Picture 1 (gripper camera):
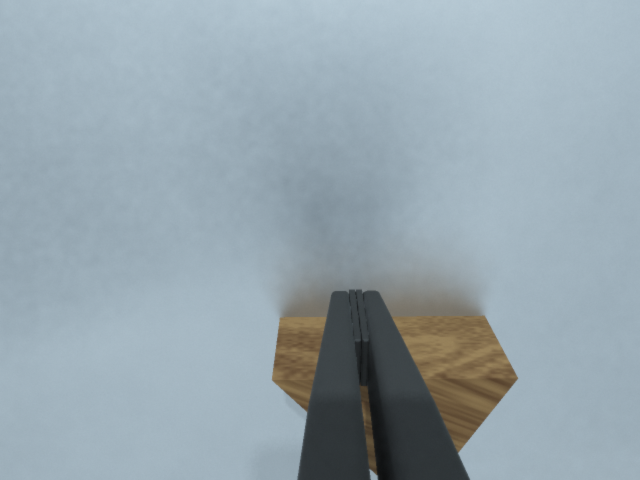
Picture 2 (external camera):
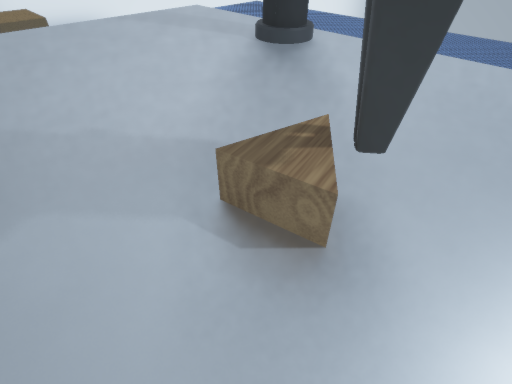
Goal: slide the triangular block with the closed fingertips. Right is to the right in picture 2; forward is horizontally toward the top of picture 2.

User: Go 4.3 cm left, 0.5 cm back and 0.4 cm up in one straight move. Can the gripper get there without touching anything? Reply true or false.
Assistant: false
